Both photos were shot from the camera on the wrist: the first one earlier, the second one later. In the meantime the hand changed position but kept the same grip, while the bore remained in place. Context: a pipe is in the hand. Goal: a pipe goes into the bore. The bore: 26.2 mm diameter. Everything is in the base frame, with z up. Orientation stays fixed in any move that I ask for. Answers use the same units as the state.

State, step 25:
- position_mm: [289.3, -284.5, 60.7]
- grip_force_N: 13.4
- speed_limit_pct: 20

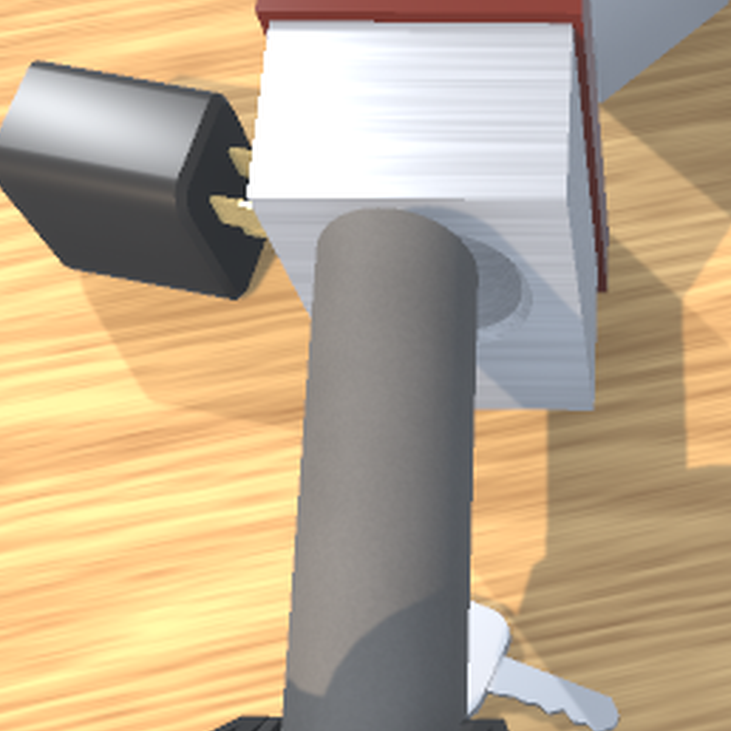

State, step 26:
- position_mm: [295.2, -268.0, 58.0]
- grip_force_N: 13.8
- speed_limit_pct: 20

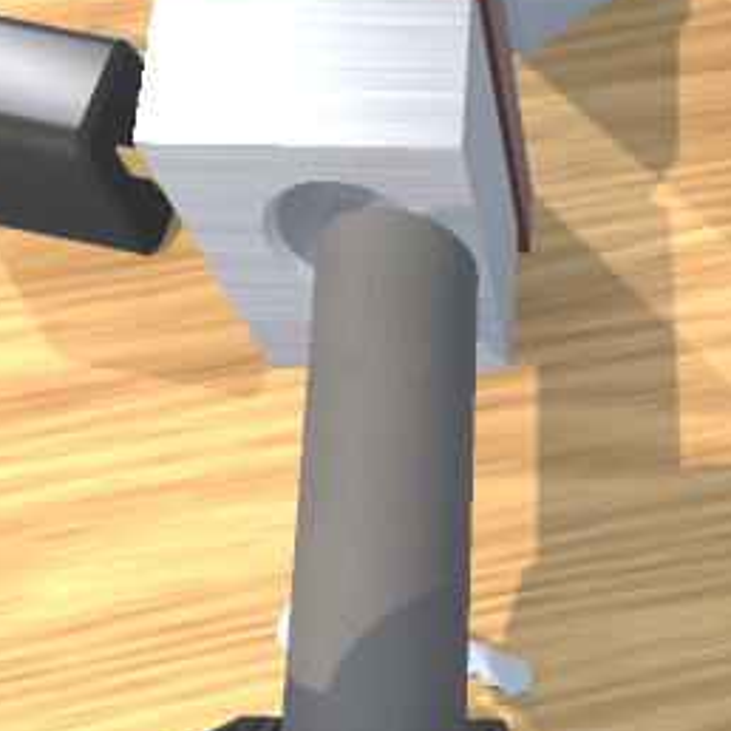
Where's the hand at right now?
[295.2, -268.0, 58.0]
